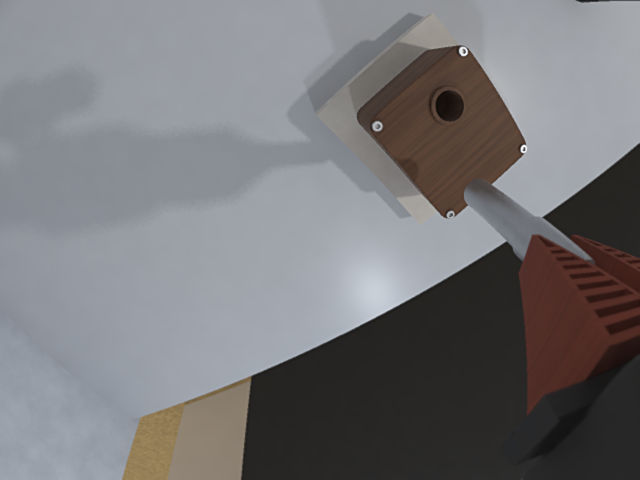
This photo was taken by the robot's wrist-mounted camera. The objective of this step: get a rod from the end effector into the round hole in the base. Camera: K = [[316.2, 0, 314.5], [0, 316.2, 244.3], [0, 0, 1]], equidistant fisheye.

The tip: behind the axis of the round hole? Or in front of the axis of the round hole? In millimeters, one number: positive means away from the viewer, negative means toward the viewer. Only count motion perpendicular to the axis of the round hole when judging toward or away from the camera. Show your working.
Tip at (477, 192), round hole at (449, 106)
Gap along the axis ≈ 38.7 mm
Pushed straight in, it lands at (448, 171)
Its miss has a component of 25.8 px away from the viewer
Scale that way ≈ 1.38 px/mm
Offset = 25.8 / 1.38 = 18.7 mm
=> 18.7
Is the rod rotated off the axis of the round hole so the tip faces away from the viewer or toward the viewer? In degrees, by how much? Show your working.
Tip at (477, 192)
30 mm back along its center line: (505, 216)
If it were straight, that would be at (505, 216)
The difference has a component of 0.0 px away from the viewer
At about 1.48 px/mm, that's 0.0 / 1.48 = 0.0 mm
Its tail end leans asin(0.0 / 30) = 0° that way
=> 0°
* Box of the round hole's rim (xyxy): [435, 90, 464, 121]
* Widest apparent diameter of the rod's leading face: 30 px
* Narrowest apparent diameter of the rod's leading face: 24 px
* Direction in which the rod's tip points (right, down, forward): [-0.04, -0.50, 0.87]
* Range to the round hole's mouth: 20.6 cm
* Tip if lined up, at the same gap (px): (481, 114)
